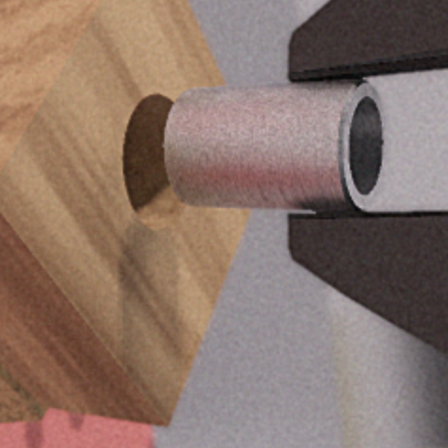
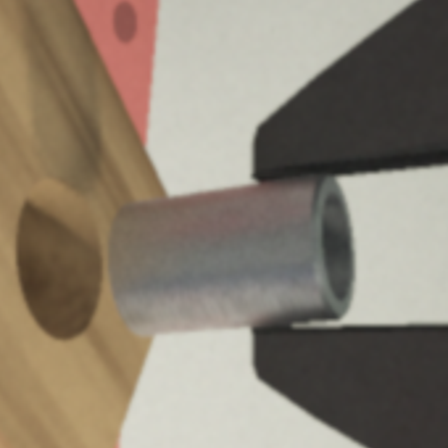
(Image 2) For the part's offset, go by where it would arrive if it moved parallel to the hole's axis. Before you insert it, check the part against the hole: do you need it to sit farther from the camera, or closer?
Closer
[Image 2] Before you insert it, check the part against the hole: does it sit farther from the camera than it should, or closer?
Farther
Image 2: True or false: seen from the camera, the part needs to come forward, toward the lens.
True
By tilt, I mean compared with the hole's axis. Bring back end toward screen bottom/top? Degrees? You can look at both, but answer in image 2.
Toward screen bottom, 2°
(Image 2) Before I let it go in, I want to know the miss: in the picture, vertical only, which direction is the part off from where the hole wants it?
Down
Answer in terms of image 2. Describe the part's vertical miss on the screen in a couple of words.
Too far down
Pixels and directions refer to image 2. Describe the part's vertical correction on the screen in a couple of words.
Move it up
